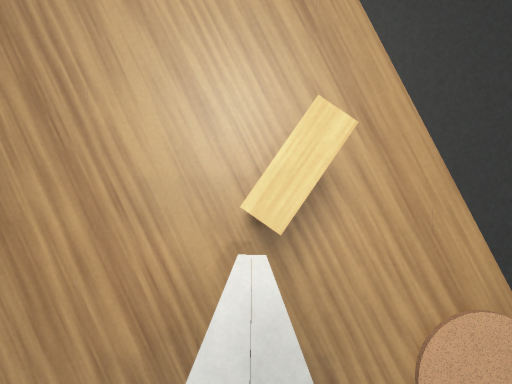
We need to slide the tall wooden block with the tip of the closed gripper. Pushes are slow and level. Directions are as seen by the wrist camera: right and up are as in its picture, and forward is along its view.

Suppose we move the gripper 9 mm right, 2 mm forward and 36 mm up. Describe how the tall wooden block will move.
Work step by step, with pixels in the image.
The push goes from (251, 265) to (270, 191).
In the image, it goes mostly up.
The center of mass is at (289, 173). Projected to the push's height, it's at (293, 170).
The push's line passes left of the center of mass.
Pushing up, left of the center of mass, turns it clockwise.
Answer: It slides, and turns clockwise by about 5° (seen from above).

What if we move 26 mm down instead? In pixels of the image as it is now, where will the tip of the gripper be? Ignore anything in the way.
(251, 320)

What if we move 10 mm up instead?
(251, 245)

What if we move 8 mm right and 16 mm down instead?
(268, 299)

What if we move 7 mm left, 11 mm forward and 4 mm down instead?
(238, 267)
